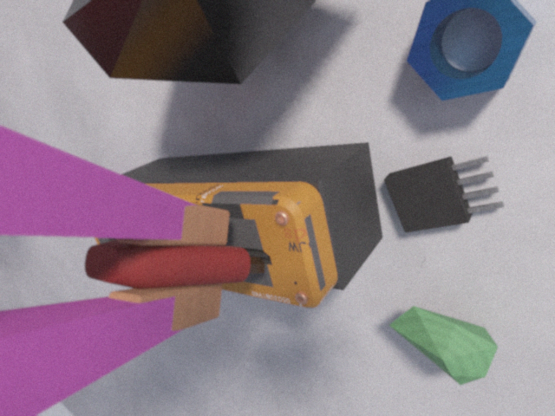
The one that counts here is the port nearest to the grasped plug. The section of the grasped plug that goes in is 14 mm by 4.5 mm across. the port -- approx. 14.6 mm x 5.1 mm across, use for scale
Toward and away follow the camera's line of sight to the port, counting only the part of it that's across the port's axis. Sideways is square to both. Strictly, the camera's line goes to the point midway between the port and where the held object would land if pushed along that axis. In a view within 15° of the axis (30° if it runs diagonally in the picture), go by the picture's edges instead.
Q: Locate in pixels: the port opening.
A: (251, 255)

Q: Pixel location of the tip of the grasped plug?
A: (247, 262)

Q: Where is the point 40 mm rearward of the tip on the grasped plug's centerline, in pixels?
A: (129, 263)

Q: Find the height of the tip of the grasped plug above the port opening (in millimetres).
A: 2.9 mm

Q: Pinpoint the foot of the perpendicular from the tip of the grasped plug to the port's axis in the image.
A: (246, 260)

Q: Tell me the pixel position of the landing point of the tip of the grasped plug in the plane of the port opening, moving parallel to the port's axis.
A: (253, 257)

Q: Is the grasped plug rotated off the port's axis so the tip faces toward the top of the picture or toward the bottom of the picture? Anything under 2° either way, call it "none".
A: down

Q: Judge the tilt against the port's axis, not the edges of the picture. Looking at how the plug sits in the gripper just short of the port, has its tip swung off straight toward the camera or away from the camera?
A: Its tip has swung 18° away from the camera.

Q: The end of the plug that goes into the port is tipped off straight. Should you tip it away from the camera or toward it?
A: toward
